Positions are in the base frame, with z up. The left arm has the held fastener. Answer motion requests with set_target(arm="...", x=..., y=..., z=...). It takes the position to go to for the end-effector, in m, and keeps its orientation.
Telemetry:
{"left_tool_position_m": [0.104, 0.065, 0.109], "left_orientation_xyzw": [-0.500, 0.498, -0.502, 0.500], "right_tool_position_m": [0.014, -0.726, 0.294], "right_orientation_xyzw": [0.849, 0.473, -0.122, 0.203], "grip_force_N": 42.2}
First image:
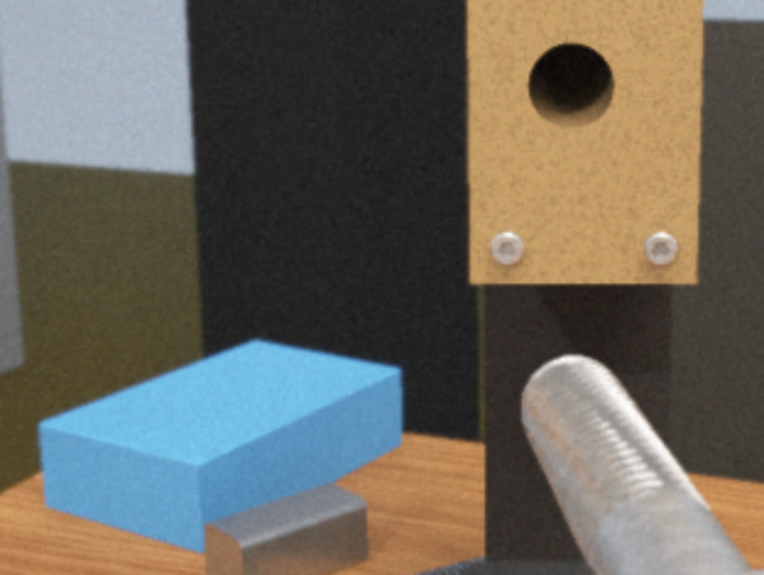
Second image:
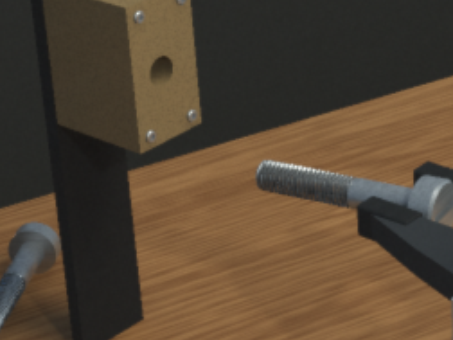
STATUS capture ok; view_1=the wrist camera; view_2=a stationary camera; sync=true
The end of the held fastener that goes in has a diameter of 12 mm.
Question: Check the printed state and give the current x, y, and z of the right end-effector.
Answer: [0.014, -0.726, 0.294]
